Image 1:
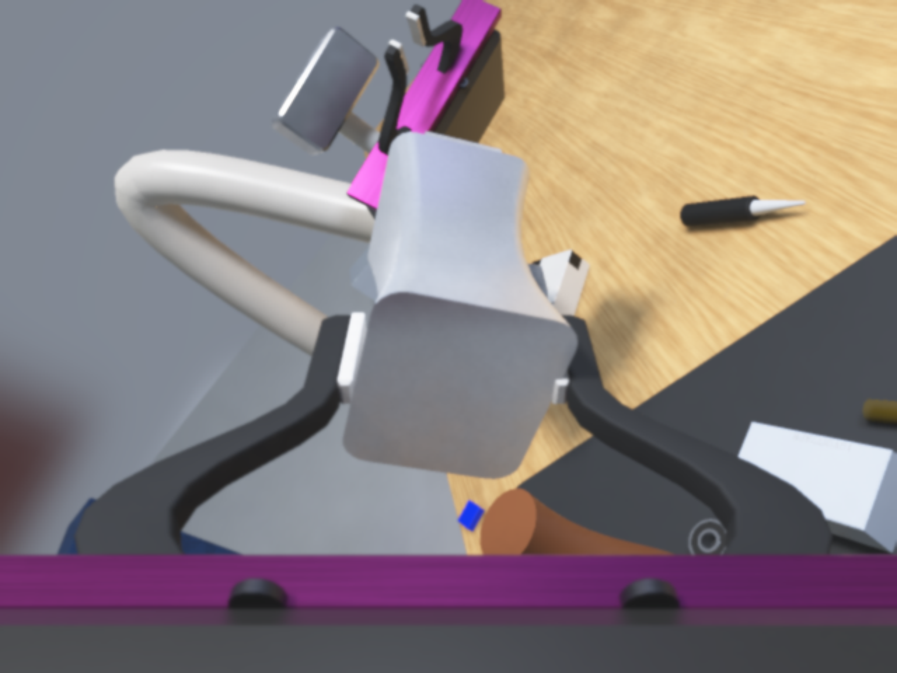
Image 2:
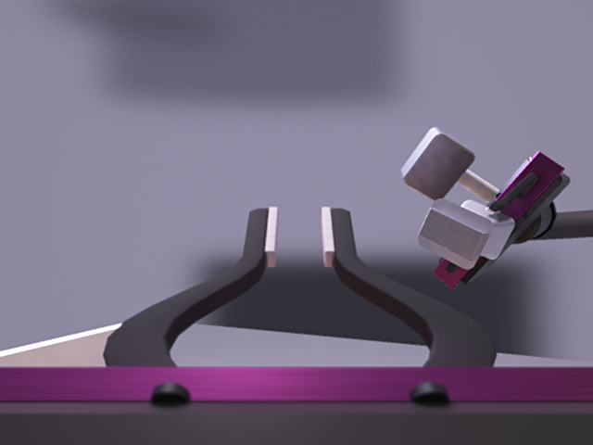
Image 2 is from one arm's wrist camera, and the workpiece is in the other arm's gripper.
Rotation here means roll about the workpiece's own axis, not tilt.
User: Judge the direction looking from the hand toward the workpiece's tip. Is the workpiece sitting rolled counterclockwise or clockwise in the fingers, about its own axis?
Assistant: clockwise

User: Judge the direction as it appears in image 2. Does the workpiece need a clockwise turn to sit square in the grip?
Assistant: yes

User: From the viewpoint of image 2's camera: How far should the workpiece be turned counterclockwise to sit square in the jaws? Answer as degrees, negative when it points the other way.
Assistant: -15
